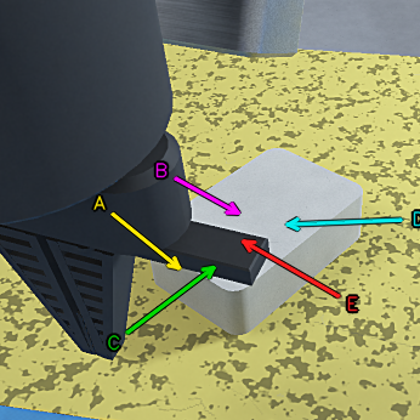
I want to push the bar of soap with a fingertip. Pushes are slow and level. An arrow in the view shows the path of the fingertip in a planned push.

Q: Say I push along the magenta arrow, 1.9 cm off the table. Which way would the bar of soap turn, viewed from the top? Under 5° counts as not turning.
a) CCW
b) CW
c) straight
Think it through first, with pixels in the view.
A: The push goes from [175, 178] to [237, 212].
In the view, it goes mostly right.
The center of mass is at [258, 233]. Projected to the push's height, it's at [258, 223].
The push's line passes through the center of mass.
Pushing right, through the center of mass, slides it with almost no turn.
Answer: c
